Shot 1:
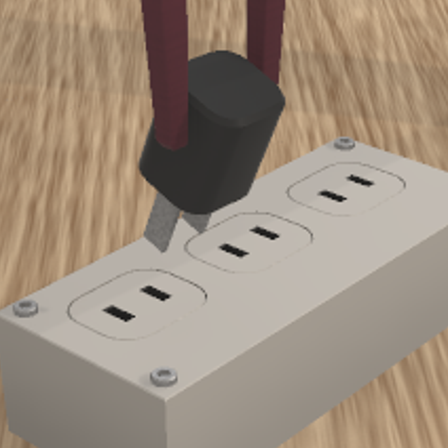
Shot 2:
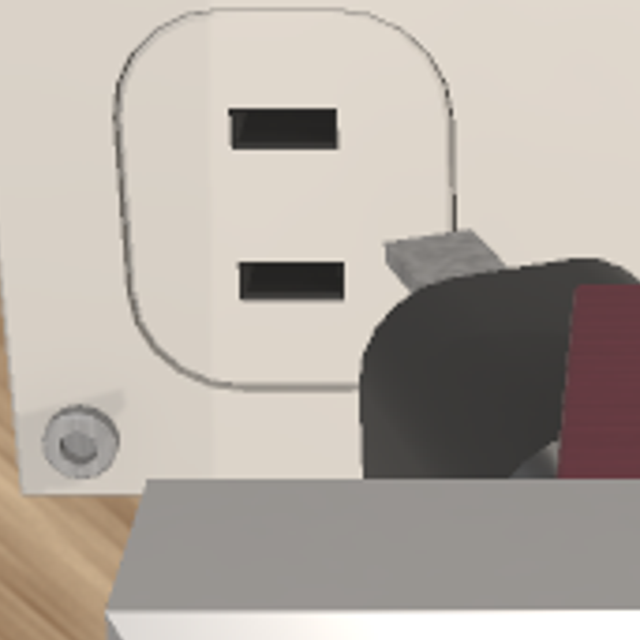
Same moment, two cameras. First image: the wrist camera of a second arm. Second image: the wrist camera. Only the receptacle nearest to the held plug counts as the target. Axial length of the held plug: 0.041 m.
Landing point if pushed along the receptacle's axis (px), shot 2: [447, 201]
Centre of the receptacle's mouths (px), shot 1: [137, 303]
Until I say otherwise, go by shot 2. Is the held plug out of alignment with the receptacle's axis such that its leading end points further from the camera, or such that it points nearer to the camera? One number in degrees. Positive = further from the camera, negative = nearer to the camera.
+6.9
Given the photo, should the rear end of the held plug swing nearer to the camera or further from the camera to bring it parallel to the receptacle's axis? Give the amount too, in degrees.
Further, 6.9°
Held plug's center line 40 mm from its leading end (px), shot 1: [226, 89]
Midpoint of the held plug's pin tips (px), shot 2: [429, 328]
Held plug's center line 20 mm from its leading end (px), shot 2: [529, 448]
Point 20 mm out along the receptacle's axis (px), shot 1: [133, 227]
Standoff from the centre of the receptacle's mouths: 22 mm
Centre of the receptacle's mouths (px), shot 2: [287, 206]
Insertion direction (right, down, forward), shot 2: [0.00, -0.40, 0.92]
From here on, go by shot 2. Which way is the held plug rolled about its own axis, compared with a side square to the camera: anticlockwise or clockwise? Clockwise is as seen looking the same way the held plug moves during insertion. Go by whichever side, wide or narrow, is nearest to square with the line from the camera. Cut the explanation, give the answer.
Clockwise
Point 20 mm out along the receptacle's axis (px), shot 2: [256, 319]
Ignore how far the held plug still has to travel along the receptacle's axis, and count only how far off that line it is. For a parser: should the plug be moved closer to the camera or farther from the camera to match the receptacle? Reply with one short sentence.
It should be moved farther from the camera.
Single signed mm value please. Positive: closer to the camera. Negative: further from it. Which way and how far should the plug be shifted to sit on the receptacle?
-3
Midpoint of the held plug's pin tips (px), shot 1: [173, 234]
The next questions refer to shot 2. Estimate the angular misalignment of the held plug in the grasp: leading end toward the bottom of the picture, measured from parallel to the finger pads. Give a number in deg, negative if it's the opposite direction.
+1.8
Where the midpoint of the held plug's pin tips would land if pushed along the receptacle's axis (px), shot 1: [176, 319]
